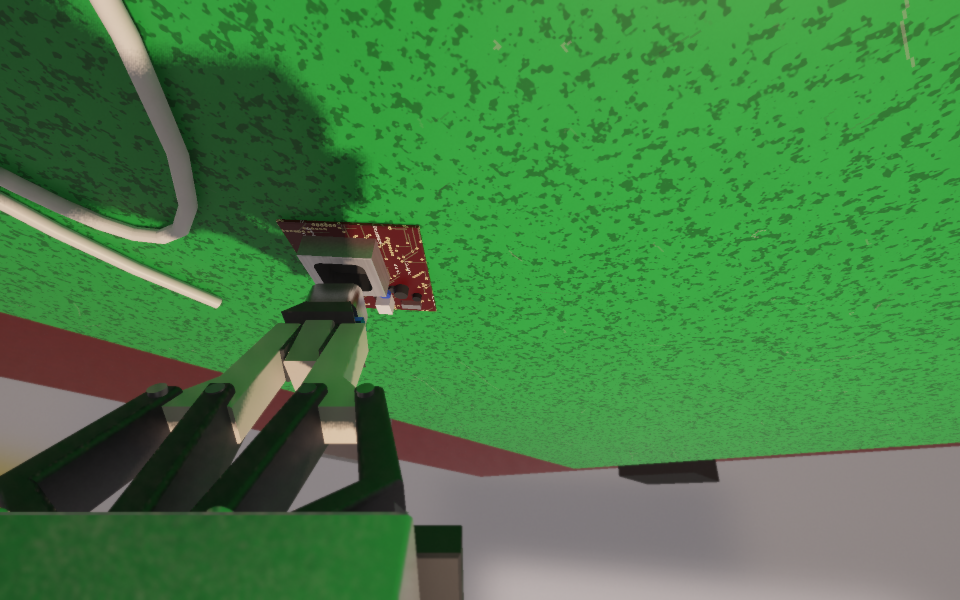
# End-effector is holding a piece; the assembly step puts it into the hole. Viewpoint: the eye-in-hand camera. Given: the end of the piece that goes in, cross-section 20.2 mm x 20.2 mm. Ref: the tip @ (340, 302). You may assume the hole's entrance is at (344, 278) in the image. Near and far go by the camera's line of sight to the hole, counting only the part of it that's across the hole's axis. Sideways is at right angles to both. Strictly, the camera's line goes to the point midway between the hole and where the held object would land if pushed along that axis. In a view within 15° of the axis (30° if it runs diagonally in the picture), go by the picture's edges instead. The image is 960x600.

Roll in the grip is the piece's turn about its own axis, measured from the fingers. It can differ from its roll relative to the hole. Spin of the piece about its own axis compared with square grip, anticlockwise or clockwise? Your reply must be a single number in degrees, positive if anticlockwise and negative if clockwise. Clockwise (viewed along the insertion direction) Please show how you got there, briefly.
Across its tip, its midline runs from (316, 302) to (364, 302)
Square in the fingers, that would run from (316, 302) to (364, 302)
So it's rolled about 0°
Answer: 0
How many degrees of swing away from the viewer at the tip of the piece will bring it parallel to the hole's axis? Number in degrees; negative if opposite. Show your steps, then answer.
Tip at (340, 302)
10 mm back along its center line: (334, 318)
If it were straight, that would be at (334, 324)
The difference has a component of 3.7 px toward the viewer
At about 1.03 px/mm, that's 3.7 / 1.03 = 3.6 mm
Its rear end leans asin(3.6 / 10) = 21° that way, so its tip points away from the viewer
Answer: -21
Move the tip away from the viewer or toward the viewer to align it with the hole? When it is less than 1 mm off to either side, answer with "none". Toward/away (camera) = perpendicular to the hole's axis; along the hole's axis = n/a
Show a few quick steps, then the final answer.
Tip at (340, 302), hole at (344, 278)
Gap along the axis ≈ 9.9 mm
Pushed straight in, it lands at (345, 281)
Its miss has a component of 2.8 px away from the viewer
Scale that way ≈ 1.17 px/mm
Offset = 2.8 / 1.17 = 2.4 mm
Answer: Toward
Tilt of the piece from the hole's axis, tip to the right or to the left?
Right
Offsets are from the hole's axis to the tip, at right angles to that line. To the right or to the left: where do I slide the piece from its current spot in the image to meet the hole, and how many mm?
To the left, 1.0 mm
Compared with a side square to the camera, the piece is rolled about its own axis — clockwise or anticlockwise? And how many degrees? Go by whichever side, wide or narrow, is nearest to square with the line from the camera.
Anticlockwise, 26°
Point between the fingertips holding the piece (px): (323, 338)
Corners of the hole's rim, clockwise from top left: (310, 262), (362, 265), (374, 291), (327, 289)
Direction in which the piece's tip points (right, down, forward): [0.00, -0.64, 0.77]
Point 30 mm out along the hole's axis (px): (326, 345)
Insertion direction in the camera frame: [0.07, -0.87, 0.49]
